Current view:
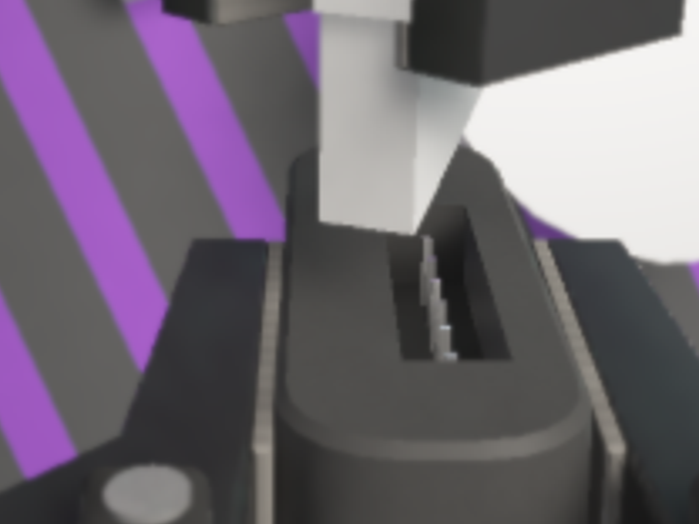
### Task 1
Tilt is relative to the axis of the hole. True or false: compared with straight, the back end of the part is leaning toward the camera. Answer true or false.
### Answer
true
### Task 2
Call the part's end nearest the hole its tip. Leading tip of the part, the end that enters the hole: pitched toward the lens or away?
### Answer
Away
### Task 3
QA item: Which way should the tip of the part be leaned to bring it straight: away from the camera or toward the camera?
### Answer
The tip should be leaned 7.3° toward the camera.
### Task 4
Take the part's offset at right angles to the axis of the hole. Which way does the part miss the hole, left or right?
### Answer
left
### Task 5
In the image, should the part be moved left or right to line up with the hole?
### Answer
Right
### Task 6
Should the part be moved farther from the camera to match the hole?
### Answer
No
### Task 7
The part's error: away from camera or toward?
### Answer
Away from the camera.
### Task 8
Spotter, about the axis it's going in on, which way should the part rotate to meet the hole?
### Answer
Counterclockwise
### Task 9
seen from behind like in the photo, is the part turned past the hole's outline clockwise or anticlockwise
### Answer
clockwise
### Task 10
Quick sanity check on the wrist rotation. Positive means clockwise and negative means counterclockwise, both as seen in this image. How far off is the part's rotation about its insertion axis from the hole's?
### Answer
17.0°
